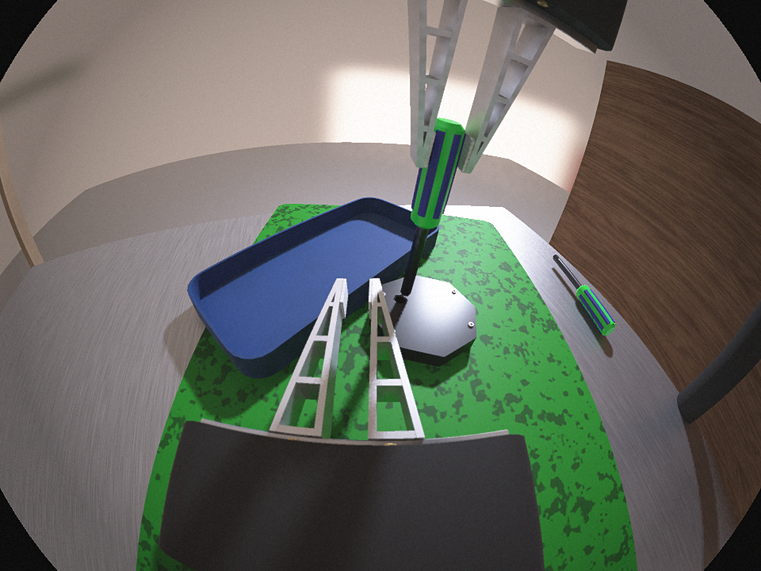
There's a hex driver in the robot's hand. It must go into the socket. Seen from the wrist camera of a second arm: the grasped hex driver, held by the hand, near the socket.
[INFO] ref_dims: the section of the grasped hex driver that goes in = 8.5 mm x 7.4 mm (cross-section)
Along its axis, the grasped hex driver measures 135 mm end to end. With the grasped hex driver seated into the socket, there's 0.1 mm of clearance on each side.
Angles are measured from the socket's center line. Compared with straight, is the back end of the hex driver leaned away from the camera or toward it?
Toward the camera
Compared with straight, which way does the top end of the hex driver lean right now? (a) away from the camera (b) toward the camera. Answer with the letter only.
b
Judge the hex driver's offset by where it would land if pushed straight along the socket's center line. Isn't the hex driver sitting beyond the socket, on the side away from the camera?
Yes
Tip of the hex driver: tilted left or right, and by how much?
Left by 2°
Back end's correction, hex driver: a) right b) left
b
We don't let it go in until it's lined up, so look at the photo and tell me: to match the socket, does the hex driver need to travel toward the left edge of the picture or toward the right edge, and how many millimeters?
Toward the left edge, 3 mm
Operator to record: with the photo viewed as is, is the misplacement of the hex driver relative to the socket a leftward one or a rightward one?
Rightward
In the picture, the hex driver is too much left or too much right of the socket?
Too much right
